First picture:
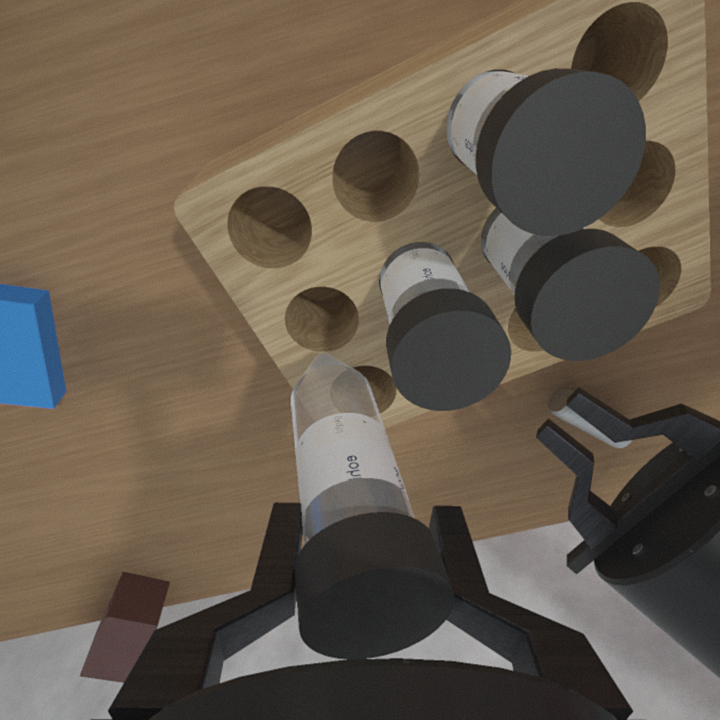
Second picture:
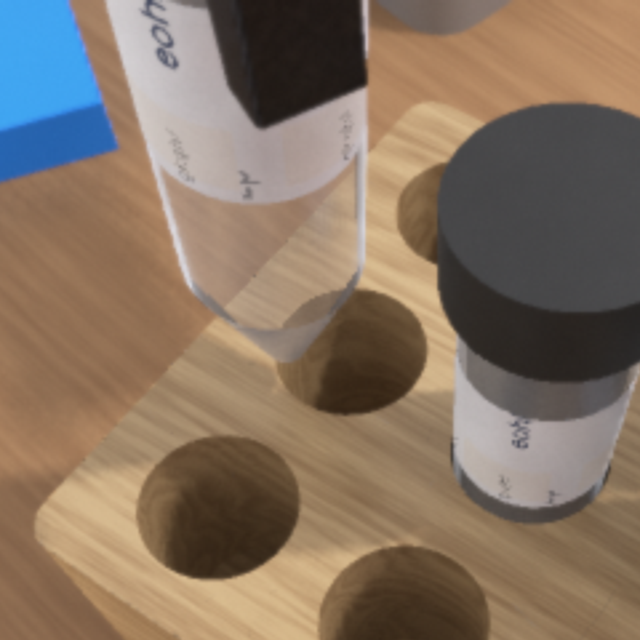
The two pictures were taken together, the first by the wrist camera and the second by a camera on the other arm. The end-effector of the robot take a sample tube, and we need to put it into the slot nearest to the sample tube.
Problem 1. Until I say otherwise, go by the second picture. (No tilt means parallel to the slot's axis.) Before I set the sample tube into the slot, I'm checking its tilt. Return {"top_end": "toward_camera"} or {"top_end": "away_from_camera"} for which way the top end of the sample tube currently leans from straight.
{"top_end": "toward_camera"}
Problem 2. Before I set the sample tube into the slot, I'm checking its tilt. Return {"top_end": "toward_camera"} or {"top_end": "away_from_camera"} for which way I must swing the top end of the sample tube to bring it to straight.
{"top_end": "away_from_camera"}
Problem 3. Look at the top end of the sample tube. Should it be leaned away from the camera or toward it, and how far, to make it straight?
Away from the camera, 5 degrees
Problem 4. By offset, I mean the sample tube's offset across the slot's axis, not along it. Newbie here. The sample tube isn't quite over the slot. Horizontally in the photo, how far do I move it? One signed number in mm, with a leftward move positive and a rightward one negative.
-11.5 mm
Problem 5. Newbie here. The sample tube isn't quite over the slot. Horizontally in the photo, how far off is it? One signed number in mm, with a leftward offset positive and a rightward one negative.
+11.5 mm
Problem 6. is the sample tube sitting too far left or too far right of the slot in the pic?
too far left
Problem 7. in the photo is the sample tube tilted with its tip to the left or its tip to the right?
left
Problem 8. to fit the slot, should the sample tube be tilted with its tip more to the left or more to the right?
right
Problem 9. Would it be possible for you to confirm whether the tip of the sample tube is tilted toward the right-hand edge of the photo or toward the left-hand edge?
It is tilted toward the left-hand edge.
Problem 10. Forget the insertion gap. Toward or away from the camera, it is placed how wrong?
Too much toward the camera
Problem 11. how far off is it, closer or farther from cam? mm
closer, 4.3 mm
